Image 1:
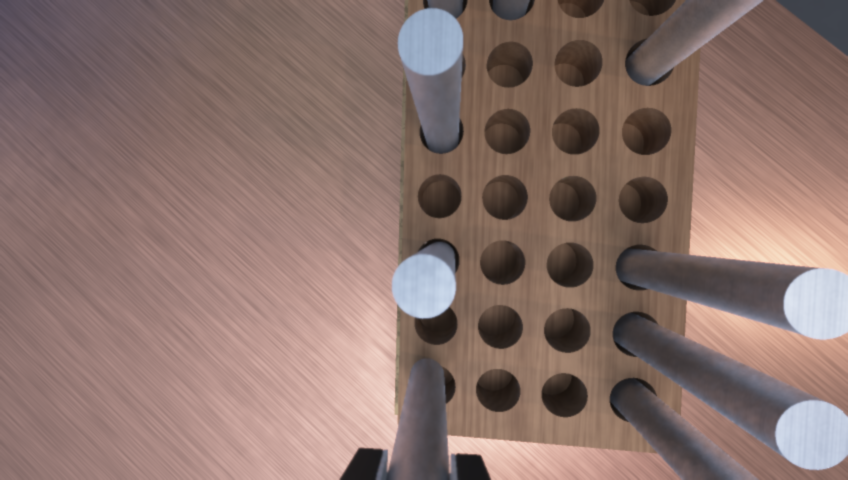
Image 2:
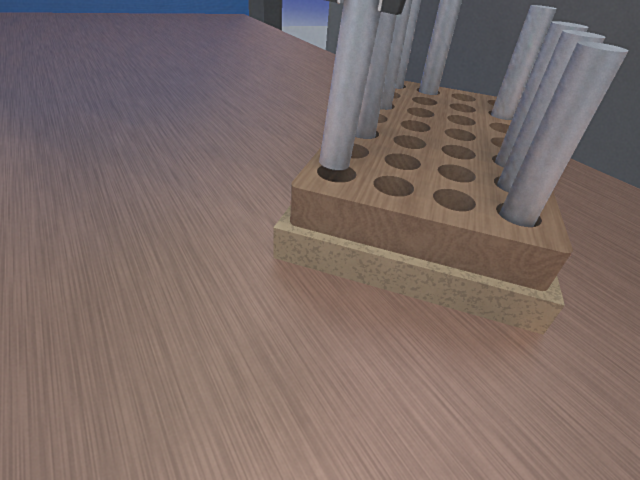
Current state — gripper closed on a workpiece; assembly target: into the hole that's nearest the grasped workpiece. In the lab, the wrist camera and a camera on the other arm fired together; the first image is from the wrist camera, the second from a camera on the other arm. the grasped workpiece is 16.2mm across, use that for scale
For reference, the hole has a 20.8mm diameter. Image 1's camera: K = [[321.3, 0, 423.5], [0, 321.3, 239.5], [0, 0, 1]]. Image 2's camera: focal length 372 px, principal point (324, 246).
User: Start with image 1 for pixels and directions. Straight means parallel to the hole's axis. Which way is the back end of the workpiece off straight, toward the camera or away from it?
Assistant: Toward the camera, by 5°.

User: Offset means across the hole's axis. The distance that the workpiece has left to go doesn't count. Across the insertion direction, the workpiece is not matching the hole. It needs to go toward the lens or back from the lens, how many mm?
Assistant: Back from the lens, 5.2 mm.

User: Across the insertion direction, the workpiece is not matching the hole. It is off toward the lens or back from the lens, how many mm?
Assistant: Toward the lens, 5.2 mm.

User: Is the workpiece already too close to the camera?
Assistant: Yes

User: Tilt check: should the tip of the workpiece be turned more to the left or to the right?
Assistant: right

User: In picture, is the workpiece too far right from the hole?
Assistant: No

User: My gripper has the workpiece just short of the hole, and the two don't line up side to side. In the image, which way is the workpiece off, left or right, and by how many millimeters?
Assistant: Left, 4.0 mm
